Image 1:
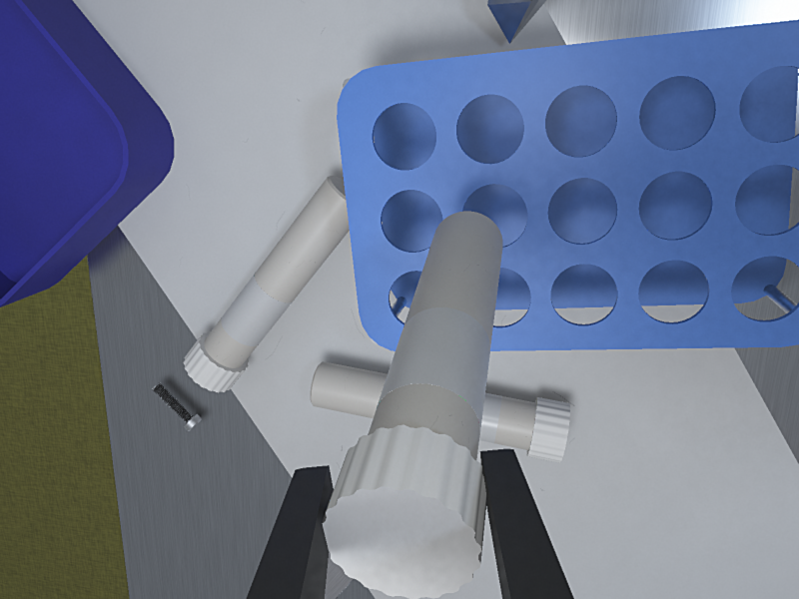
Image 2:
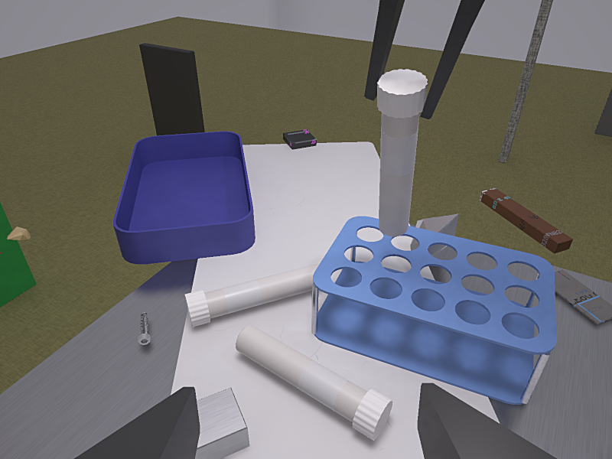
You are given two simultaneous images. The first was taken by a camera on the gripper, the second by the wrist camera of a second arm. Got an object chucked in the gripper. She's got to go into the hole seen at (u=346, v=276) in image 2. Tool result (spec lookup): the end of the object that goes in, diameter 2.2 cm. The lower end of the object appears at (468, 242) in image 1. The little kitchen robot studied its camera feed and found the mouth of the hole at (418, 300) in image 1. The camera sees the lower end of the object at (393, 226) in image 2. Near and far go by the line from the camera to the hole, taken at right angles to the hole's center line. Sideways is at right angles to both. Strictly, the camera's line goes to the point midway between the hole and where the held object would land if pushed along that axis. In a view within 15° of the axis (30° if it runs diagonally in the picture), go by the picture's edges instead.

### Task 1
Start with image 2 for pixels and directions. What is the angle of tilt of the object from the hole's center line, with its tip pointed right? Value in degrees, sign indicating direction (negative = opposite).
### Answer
+4
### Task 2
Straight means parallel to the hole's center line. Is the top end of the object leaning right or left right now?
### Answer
Left
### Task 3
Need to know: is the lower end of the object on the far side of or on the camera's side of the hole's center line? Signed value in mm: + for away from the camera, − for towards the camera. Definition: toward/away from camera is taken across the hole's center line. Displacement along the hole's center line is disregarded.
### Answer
+22.7
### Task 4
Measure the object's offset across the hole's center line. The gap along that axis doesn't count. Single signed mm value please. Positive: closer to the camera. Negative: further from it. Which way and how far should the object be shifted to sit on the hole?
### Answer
22.7
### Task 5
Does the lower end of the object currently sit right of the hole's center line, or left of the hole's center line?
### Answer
Right
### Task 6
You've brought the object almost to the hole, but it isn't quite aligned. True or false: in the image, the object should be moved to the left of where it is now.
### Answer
True
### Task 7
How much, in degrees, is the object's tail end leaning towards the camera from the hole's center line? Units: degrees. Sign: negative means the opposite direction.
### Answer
+13
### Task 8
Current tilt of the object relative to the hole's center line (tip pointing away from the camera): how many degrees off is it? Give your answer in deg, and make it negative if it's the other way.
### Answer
+13
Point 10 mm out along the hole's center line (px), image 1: (413, 308)
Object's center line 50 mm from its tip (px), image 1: (449, 326)
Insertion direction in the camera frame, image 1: [0.20, -0.29, 0.94]
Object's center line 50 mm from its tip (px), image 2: (396, 175)
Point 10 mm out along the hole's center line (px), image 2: (347, 266)
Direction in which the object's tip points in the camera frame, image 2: [0.10, 0.68, 0.73]
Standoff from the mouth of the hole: 34.9 mm
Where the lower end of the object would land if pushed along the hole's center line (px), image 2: (388, 262)
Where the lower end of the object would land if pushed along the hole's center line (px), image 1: (478, 222)
